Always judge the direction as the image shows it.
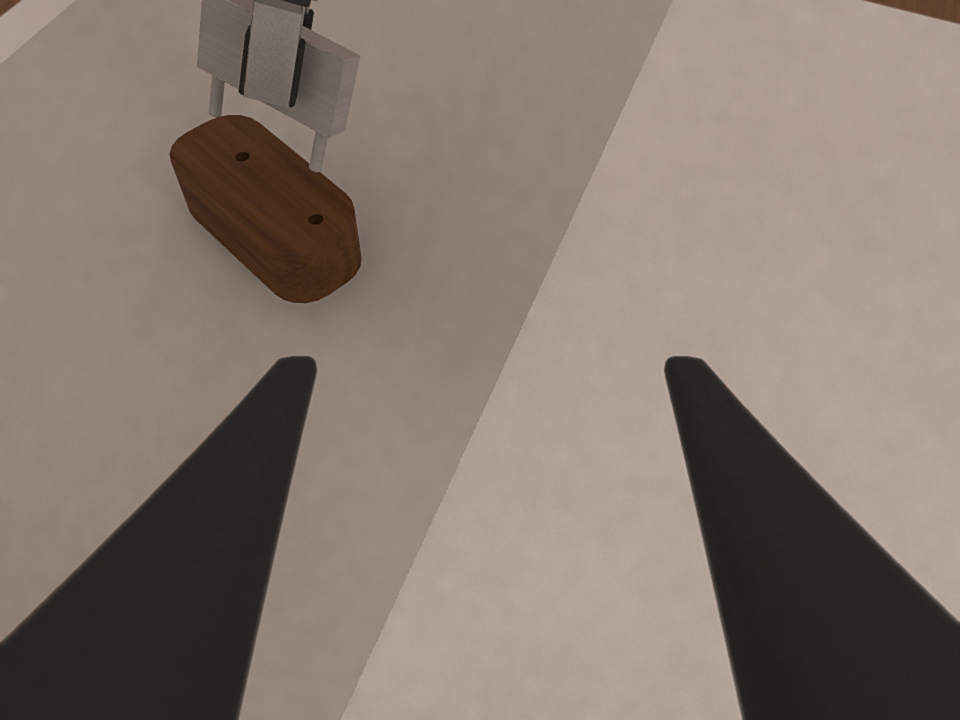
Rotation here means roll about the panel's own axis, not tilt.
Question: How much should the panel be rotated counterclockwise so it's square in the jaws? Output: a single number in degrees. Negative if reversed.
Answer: 29.9
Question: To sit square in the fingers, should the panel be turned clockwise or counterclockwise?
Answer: Counterclockwise
